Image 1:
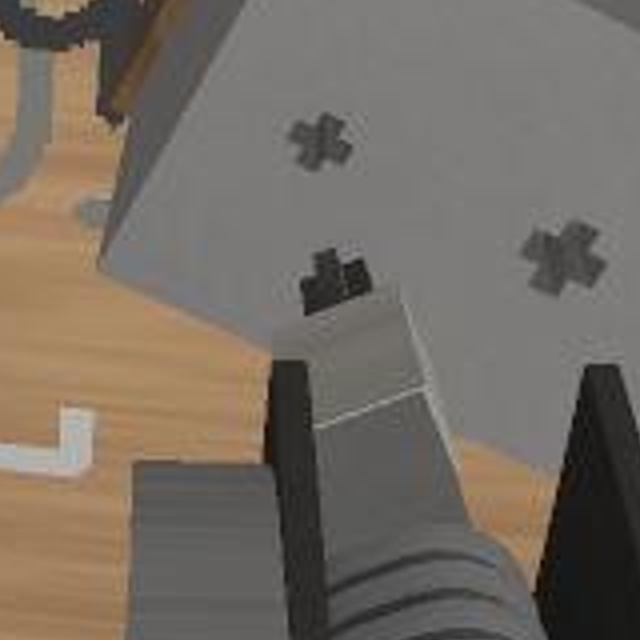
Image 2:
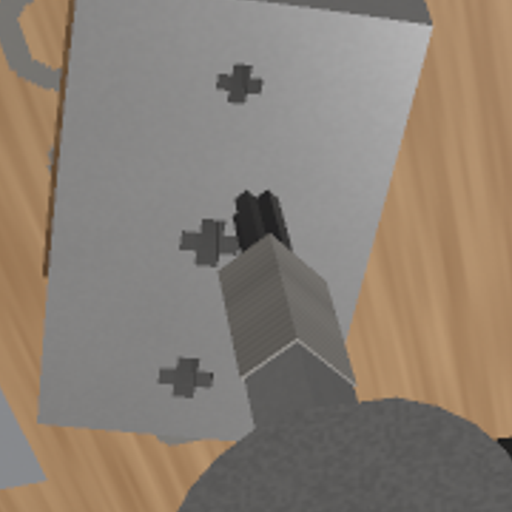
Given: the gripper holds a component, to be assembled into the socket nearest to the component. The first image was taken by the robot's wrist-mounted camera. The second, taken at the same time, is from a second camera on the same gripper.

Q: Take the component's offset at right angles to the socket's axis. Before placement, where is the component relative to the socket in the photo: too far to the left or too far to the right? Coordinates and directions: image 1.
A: It's too far to the right.
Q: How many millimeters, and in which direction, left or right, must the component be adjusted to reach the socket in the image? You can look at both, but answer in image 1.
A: 0.9 mm, left
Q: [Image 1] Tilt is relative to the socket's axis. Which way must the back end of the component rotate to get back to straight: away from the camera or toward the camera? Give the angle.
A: Away from the camera, 5°
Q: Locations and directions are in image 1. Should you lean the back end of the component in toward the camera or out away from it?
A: away
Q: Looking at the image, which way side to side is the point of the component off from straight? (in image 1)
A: Left
